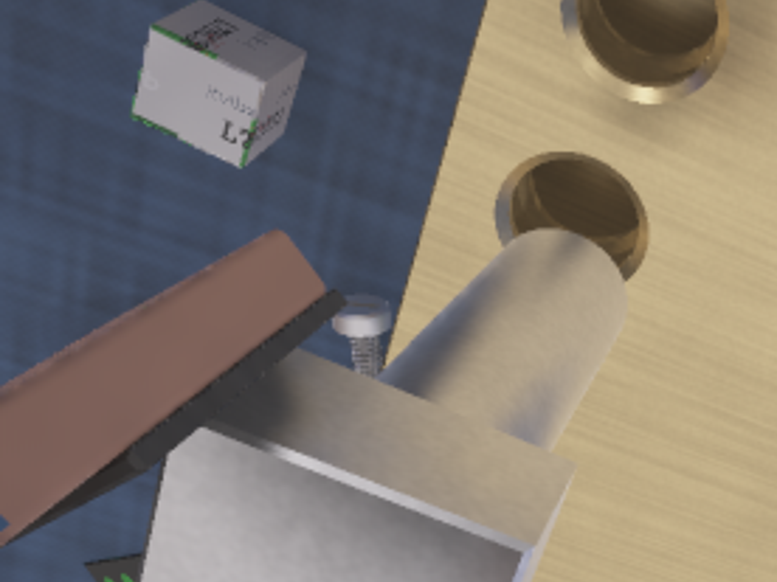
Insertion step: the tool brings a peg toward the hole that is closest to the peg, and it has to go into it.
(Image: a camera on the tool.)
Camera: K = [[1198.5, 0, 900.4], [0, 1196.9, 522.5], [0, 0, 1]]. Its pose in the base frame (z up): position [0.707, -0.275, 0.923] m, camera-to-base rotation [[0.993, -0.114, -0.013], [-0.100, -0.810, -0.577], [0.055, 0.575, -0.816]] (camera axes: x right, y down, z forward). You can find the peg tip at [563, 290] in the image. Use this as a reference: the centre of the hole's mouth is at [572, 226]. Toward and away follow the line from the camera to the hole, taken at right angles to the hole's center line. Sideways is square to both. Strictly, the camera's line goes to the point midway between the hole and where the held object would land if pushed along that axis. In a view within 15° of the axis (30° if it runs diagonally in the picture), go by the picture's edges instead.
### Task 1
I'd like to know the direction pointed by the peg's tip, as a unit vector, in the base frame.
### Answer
[0.04, -0.10, -0.99]
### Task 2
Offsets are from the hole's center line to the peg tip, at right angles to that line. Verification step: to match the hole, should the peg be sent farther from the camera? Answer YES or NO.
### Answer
YES
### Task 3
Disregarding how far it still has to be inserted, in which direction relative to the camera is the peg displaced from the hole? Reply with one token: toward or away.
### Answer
toward
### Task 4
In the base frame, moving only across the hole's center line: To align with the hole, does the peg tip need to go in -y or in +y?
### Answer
-y
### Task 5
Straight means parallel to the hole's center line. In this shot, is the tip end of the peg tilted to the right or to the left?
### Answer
It's tilted to the right.
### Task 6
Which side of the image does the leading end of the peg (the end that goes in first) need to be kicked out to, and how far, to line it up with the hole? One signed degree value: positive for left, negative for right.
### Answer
5.5°
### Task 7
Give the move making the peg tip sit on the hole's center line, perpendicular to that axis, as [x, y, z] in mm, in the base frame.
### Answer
[-7.5, -6.9, 0.0]
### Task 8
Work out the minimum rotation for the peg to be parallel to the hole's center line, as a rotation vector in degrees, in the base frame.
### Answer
[6, 3, 0]
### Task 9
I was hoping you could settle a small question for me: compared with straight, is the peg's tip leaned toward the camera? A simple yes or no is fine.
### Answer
No
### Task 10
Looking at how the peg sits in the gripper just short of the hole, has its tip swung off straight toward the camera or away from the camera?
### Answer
Its tip has swung 3.3° away from the camera.
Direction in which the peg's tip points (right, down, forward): [0.00, -0.49, 0.87]
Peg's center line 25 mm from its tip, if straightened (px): [519, 395]
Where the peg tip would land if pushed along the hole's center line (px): [612, 174]
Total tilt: 6.5°
